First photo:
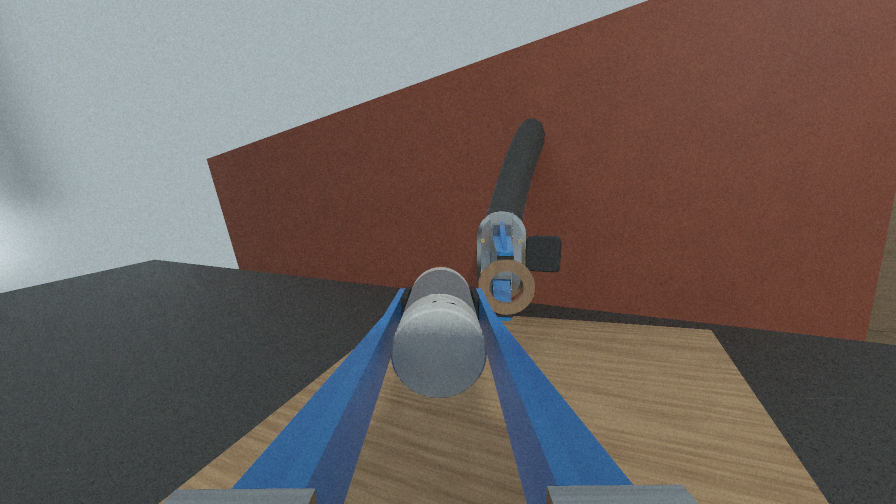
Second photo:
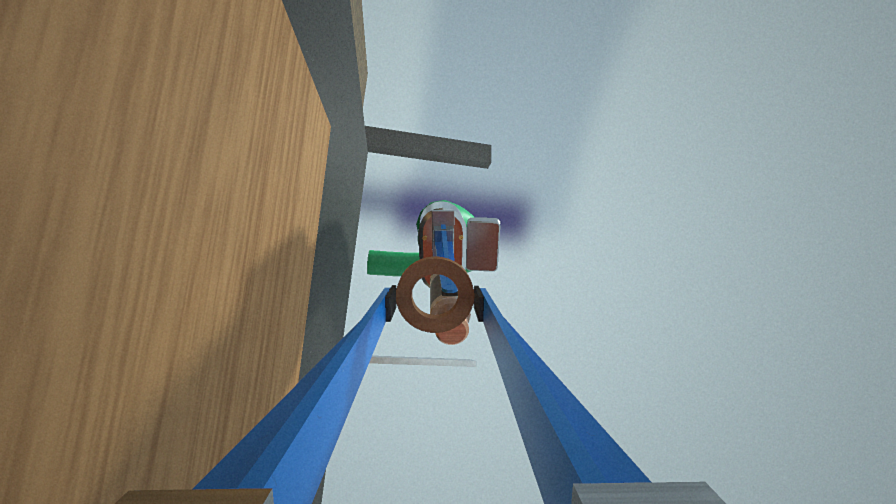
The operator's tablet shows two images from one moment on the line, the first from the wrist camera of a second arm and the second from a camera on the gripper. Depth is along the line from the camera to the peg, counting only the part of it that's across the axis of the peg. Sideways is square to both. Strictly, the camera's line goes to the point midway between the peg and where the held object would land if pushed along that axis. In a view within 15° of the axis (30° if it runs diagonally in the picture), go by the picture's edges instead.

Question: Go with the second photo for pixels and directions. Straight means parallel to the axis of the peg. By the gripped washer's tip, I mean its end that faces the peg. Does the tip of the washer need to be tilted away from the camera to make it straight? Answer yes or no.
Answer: no
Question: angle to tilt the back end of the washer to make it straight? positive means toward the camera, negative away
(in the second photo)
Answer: -6°
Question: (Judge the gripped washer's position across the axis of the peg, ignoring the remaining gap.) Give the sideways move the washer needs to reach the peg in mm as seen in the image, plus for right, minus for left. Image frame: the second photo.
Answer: +7.4 mm
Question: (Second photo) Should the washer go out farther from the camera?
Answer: Yes
